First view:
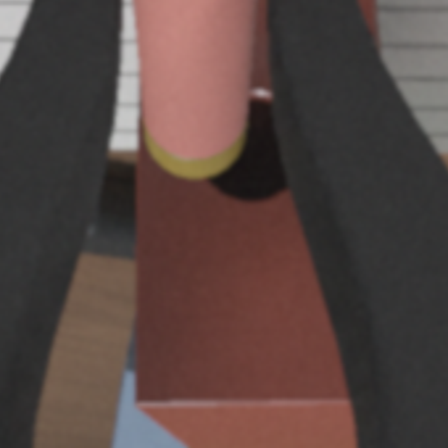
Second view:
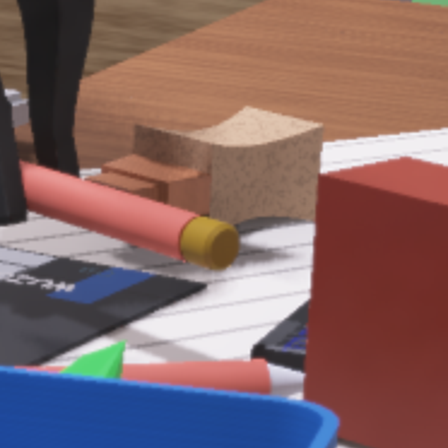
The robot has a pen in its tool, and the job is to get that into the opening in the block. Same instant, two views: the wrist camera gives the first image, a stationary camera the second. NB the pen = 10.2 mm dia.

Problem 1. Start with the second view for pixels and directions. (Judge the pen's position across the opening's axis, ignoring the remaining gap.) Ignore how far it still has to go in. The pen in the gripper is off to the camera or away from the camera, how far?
To the camera, 4.8 mm.
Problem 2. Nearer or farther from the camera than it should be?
nearer
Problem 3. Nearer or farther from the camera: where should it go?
farther
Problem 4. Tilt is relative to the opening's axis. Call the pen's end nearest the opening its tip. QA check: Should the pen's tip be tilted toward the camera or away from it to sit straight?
The tip should be tilted 6° away from the camera.
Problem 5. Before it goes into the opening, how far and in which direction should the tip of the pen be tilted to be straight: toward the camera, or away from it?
6° away from the camera
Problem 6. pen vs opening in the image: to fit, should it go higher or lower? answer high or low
low
